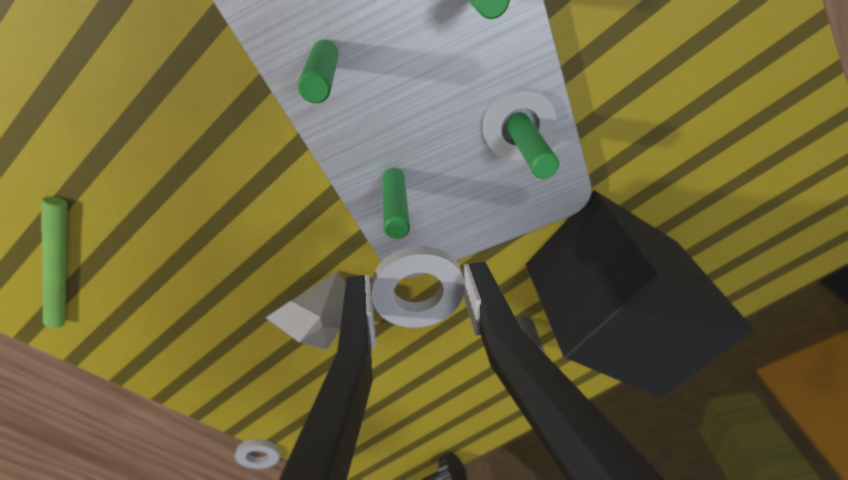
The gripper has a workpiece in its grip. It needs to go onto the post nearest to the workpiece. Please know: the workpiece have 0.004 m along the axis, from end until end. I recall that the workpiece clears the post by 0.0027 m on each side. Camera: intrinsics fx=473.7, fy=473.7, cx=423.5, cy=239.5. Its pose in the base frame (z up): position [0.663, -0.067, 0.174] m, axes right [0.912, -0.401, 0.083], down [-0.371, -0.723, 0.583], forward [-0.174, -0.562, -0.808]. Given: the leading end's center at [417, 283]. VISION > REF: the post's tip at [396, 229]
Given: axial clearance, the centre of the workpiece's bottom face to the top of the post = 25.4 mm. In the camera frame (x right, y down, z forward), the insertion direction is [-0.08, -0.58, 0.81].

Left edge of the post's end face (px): [385, 230]
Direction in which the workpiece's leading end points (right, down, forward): [-0.13, -0.55, 0.83]
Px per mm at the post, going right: 3.0
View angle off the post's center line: 34°
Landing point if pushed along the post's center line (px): [411, 233]
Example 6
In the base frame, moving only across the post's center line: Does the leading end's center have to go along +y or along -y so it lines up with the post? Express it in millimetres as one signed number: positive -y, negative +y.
-3.7
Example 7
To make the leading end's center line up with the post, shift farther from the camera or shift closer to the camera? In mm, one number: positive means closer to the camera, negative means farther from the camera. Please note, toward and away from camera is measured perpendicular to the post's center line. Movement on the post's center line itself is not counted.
2.1
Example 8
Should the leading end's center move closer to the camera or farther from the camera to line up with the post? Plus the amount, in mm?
Closer, 2.1 mm
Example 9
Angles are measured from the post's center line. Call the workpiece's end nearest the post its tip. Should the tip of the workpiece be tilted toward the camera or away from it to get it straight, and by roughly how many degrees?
Toward the camera, 2°
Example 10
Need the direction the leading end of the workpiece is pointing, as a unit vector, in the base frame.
[-0.06, -0.02, -1.00]
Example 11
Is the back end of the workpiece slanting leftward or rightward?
It slants rightward.
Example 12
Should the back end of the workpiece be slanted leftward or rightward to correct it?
It should be slanted leftward.
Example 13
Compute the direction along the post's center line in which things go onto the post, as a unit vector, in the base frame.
[0.00, 0.00, -1.00]
